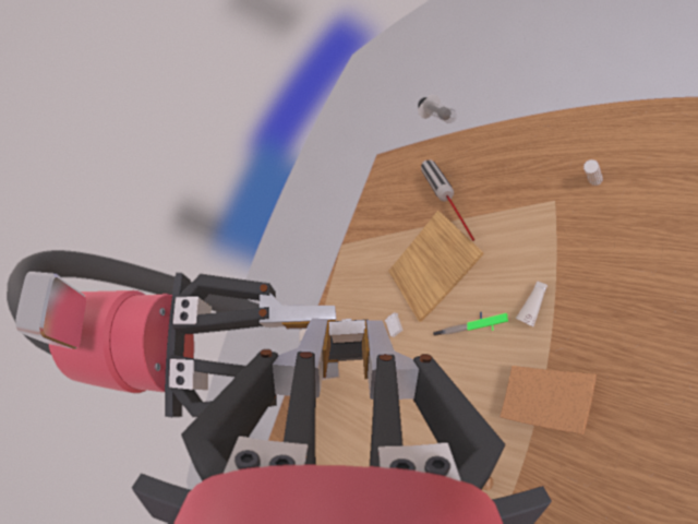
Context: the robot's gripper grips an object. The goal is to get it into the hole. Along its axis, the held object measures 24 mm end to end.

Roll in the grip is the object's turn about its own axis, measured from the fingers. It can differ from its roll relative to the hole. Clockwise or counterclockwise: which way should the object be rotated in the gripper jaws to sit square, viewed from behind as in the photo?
Clockwise
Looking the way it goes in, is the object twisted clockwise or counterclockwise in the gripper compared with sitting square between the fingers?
It's twisted counterclockwise in the gripper.
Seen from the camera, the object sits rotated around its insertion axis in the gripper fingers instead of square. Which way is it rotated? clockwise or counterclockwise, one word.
counterclockwise
